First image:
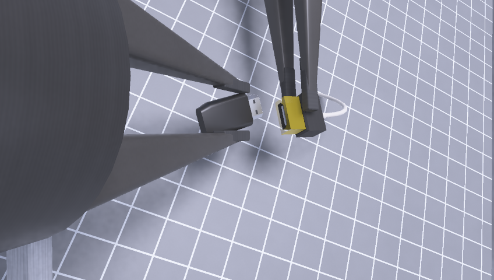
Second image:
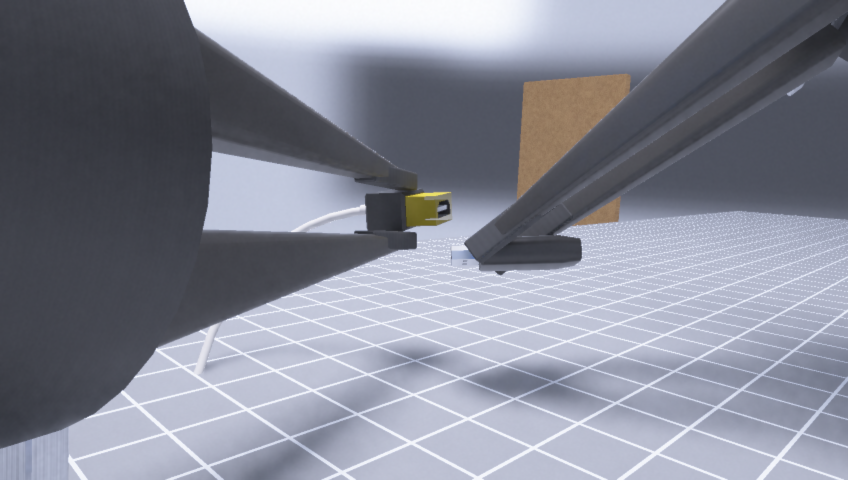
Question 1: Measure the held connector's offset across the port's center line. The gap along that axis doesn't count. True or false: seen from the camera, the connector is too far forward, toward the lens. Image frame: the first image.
False
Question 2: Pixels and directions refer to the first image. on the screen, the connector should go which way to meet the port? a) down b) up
a
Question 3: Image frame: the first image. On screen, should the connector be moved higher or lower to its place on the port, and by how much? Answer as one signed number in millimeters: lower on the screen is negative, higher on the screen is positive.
-5.6 mm
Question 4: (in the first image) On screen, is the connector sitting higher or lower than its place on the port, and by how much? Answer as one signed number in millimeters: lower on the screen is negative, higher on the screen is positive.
+5.6 mm
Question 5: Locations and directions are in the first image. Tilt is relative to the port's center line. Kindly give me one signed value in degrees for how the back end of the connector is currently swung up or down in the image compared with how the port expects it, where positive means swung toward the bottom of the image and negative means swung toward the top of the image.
+15°
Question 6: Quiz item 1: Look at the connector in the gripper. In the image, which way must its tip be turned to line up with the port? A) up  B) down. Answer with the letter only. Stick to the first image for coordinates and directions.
B
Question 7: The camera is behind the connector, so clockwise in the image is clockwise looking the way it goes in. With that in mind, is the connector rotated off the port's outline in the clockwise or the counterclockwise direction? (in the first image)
It's rotated off in the clockwise direction.
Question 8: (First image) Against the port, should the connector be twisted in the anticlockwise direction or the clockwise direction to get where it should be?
anticlockwise
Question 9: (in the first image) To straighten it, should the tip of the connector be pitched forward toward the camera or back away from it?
The tip should be pitched forward toward the camera.
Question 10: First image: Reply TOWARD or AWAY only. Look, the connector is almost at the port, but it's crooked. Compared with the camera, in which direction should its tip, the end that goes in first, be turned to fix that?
TOWARD
